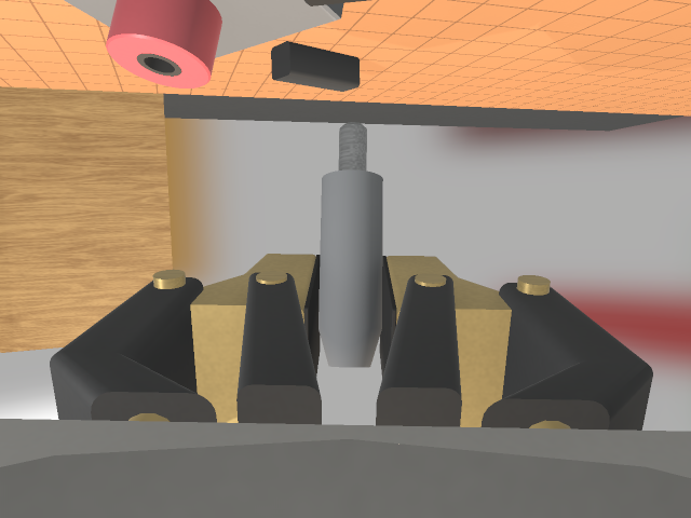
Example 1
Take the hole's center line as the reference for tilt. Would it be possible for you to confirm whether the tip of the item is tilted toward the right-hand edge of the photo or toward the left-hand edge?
It is tilted toward the left-hand edge.
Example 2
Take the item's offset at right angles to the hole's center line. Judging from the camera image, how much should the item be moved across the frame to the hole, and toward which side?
38 mm toward the left
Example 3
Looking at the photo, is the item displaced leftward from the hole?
No
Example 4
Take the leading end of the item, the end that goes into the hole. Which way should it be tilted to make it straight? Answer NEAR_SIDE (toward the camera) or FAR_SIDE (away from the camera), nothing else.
NEAR_SIDE
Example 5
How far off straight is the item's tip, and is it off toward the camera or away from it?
2°, away from the camera
